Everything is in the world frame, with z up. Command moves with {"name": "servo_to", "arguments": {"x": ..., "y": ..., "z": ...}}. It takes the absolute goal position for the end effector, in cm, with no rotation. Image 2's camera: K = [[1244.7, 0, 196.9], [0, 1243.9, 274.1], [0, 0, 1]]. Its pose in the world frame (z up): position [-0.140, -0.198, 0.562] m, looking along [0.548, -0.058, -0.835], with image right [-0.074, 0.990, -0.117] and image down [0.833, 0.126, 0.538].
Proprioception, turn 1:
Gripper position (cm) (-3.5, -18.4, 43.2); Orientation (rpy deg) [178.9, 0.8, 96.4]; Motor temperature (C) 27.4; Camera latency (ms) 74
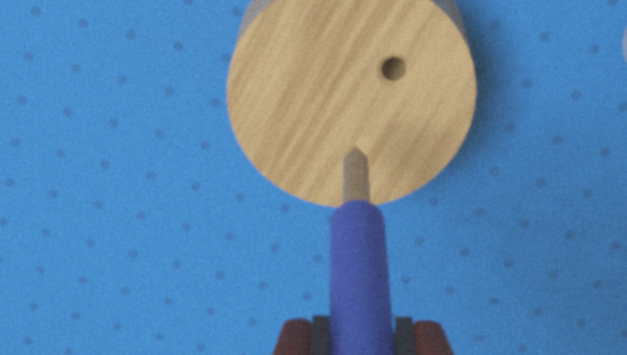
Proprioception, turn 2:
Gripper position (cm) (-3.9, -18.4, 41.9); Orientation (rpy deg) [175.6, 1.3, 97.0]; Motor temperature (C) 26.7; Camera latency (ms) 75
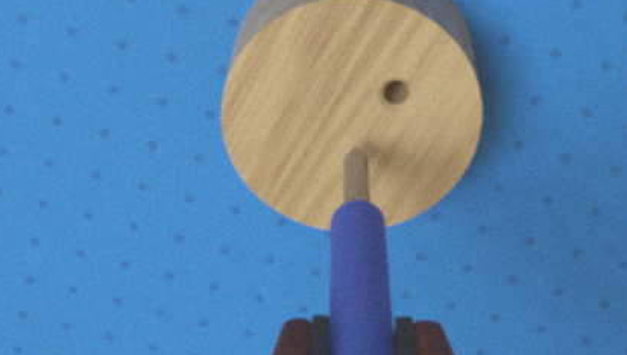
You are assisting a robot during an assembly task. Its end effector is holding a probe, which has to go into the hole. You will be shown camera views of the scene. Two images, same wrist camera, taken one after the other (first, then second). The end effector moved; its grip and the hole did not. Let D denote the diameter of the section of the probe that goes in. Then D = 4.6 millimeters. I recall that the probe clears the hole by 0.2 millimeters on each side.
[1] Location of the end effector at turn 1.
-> (-3.5, -18.4, 43.2)

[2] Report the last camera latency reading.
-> 75 ms

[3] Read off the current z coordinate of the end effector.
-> 41.9 cm
